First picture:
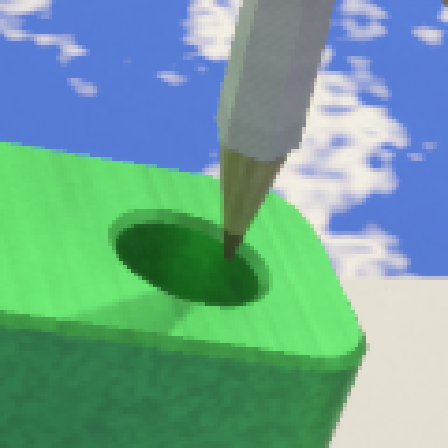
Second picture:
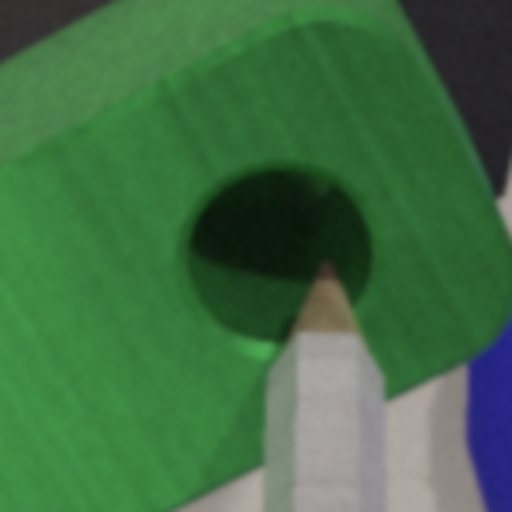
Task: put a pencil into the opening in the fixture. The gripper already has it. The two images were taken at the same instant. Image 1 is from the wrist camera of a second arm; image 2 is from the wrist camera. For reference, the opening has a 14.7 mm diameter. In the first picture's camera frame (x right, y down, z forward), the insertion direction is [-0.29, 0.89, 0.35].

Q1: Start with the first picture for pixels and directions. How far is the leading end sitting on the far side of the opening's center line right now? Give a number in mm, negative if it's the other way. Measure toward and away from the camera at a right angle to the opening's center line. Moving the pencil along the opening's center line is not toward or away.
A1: -0.3

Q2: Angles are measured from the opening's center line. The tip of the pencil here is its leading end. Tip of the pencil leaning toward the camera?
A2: No

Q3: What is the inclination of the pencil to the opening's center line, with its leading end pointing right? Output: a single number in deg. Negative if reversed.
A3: 6

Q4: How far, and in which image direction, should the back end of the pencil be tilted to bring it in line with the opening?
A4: 6° to the right
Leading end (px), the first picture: (228, 257)
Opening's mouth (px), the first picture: (190, 256)
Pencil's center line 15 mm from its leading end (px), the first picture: (256, 134)
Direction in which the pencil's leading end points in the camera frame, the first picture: [-0.15, 0.85, 0.50]
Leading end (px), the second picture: (326, 268)
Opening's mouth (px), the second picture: (280, 261)
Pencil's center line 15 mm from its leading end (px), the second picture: (326, 374)
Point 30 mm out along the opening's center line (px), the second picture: (309, 415)
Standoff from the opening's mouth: 1.6 mm
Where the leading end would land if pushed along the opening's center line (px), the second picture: (325, 261)
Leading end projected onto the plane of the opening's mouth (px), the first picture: (223, 270)

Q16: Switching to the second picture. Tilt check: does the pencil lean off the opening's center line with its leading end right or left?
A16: Right

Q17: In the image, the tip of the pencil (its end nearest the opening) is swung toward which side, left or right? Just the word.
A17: right

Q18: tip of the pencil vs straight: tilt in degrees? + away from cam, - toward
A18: -10°
